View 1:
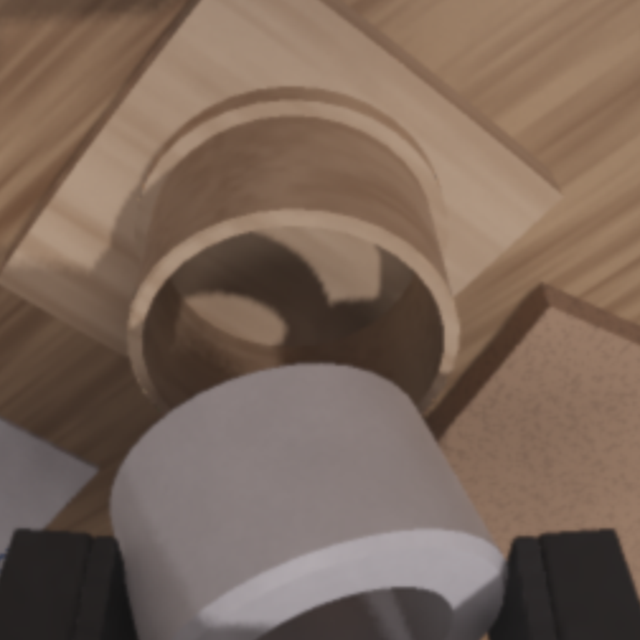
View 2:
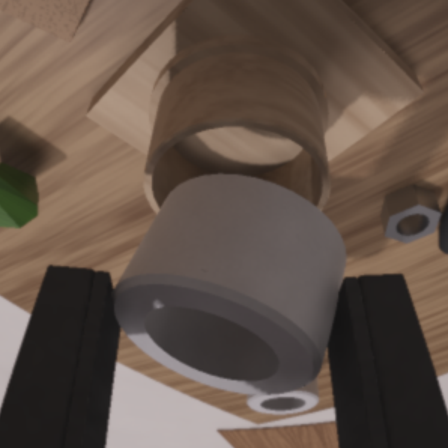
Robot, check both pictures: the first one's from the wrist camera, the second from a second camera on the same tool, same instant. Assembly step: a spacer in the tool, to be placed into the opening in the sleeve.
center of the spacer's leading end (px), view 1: (272, 487)
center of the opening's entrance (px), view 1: (293, 353)
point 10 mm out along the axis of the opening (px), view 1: (294, 418)
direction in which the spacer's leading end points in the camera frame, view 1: [-0.32, -0.55, 0.77]
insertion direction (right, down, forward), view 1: [-0.03, -0.57, 0.82]
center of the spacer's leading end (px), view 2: (250, 245)
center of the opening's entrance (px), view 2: (236, 192)
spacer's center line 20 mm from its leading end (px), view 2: (211, 344)
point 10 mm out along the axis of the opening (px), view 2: (235, 232)
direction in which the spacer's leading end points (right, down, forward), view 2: [0.32, -0.56, 0.76]
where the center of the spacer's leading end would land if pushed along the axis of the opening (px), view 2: (250, 178)
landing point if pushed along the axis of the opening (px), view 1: (273, 380)
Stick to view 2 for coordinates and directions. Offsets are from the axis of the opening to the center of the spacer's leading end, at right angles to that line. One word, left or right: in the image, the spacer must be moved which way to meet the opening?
left
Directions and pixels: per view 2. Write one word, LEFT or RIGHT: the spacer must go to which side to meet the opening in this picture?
LEFT
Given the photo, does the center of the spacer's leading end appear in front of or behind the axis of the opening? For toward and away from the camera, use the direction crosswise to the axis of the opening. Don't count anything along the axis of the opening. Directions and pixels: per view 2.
in front
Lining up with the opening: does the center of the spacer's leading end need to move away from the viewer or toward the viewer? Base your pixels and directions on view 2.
away
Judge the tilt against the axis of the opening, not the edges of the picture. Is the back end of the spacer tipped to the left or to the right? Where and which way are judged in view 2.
left
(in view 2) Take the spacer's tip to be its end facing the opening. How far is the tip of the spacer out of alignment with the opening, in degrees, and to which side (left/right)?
17 degrees, right
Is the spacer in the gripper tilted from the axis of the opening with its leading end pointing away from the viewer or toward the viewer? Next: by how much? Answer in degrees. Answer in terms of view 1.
0°
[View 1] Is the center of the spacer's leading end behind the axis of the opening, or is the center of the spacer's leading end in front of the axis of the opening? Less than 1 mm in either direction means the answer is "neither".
behind
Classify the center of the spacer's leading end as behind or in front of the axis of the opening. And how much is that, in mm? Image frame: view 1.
behind, 4.0 mm
